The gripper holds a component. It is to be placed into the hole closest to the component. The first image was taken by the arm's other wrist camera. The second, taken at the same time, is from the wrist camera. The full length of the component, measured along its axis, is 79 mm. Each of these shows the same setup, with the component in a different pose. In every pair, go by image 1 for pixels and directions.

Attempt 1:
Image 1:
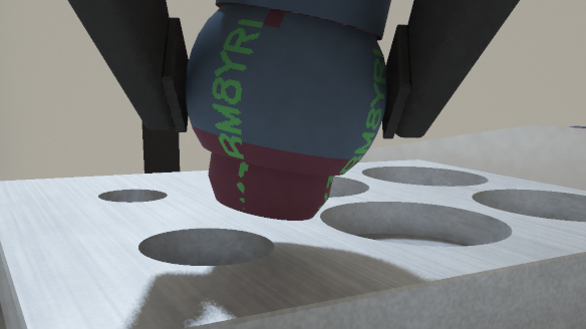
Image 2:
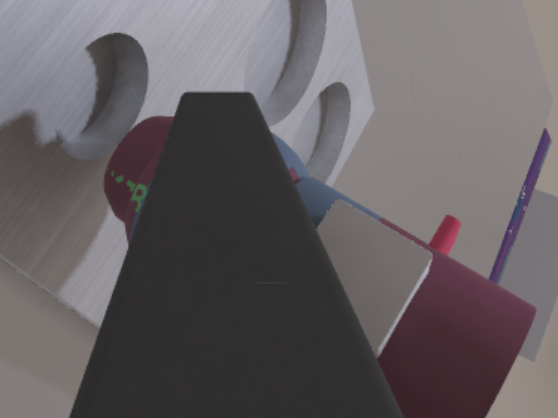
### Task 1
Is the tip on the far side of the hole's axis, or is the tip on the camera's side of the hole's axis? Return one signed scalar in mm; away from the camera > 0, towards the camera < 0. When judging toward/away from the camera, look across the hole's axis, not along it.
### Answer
-1

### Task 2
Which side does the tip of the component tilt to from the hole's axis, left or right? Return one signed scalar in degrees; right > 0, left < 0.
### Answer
-9
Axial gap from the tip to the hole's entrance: 9 mm

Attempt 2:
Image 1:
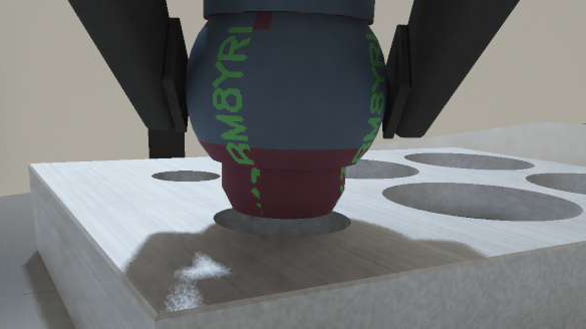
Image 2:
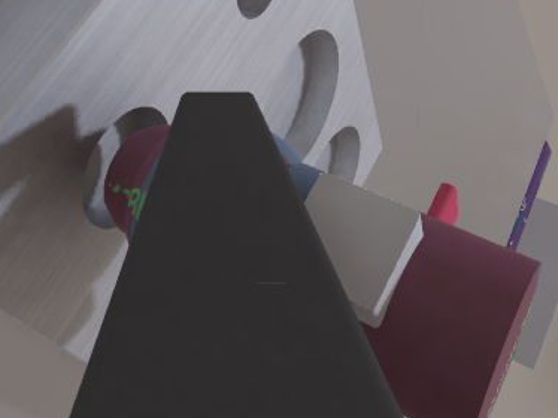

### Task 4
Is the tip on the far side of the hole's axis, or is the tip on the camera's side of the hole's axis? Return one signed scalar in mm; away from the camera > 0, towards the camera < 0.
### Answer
0

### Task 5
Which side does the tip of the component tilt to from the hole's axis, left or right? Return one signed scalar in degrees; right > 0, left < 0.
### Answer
0
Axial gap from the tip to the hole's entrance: 2 mm

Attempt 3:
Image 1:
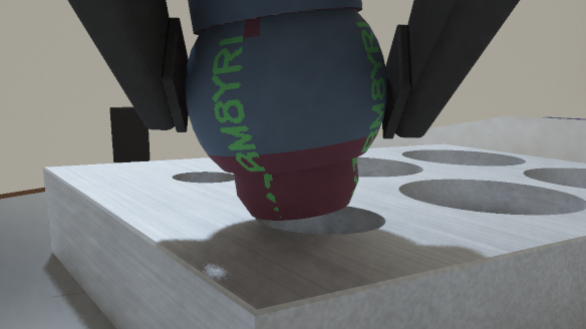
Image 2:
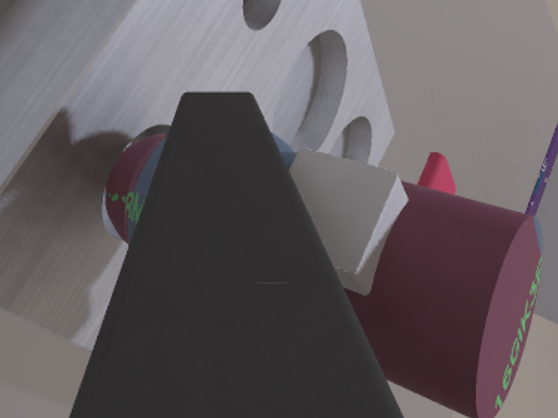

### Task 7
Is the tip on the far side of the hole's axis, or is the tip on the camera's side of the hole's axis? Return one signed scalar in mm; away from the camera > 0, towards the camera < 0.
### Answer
-6

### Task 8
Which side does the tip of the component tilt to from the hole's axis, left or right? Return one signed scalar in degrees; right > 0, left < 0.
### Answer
9
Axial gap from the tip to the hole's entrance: 4 mm
